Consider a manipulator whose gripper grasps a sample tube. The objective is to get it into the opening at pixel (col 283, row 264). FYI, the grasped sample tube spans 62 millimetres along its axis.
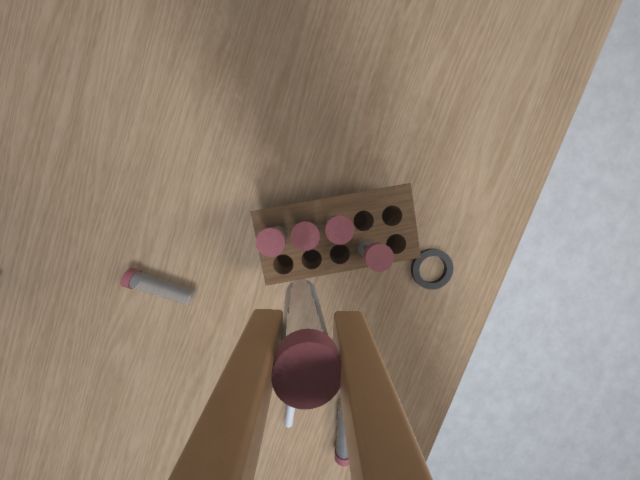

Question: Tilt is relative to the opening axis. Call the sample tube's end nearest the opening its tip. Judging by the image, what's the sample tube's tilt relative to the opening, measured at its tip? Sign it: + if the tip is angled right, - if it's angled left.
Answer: -4°

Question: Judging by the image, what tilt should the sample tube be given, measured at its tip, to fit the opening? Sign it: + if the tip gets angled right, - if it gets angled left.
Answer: 4°

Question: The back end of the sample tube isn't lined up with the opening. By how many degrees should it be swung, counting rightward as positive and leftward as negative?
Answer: -4°

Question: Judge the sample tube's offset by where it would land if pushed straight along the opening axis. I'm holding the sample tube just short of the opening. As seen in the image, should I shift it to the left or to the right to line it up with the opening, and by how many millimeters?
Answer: To the left, 17 mm

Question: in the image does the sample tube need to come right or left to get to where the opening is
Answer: left

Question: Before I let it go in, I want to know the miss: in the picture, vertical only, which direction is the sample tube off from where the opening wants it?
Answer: Up

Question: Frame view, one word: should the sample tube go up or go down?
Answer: down
